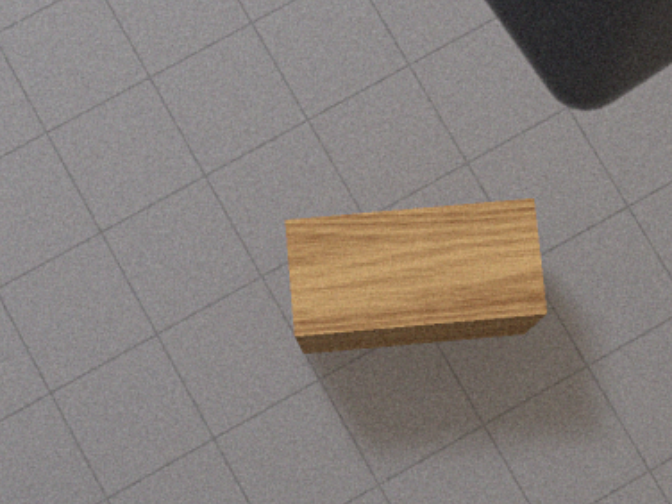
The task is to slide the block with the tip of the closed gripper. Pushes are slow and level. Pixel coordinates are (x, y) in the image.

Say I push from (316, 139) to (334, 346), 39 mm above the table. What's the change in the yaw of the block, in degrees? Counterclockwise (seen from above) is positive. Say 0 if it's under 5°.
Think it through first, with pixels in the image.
In the image, it goes mostly down.
The center of mass is at (412, 280). Projected to the push's height, it's at (413, 272).
The push's line passes left of the center of mass.
Pushing down, left of the center of mass, turns it counterclockwise.
Answer: 56
